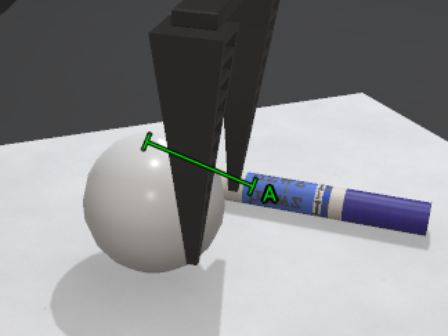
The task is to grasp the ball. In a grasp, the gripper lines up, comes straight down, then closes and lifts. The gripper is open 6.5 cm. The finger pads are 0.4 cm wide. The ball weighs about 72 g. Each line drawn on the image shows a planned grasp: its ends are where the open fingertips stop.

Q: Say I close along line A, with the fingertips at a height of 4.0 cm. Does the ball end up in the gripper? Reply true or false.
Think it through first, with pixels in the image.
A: Open fingertips: [146, 141] and [252, 186]
Way in: clear.
The fingers overlap it by 0.8 cm from their tips.
They only catch its edge, so the first finger pushes it aside.
Answer: false
